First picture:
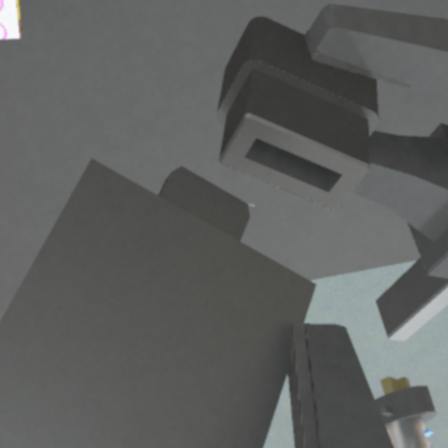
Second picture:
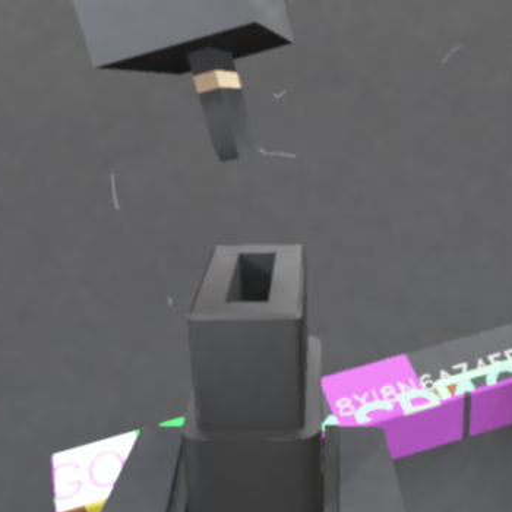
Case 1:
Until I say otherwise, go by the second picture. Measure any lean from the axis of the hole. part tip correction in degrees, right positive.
-12
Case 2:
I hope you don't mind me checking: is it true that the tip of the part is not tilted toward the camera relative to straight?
No
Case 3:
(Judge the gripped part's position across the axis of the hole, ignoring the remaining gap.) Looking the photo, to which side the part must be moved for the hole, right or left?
Right
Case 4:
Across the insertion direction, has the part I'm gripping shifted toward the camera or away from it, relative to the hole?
It has shifted away from the camera.
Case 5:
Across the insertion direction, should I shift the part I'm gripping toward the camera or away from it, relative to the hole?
I should shift it toward the camera.
